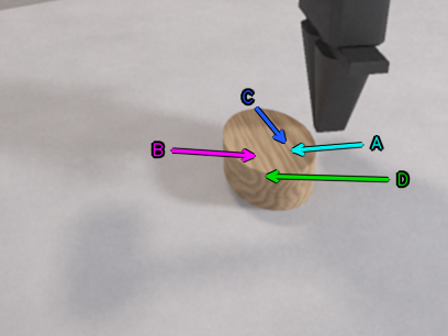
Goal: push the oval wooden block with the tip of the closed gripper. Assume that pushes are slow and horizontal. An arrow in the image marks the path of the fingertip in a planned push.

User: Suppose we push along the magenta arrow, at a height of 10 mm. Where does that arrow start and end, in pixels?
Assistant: From (173, 150) to (252, 155)

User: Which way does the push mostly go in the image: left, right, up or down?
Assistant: right

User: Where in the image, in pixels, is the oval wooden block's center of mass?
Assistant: (268, 155)

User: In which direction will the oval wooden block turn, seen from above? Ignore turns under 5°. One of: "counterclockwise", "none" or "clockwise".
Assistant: none
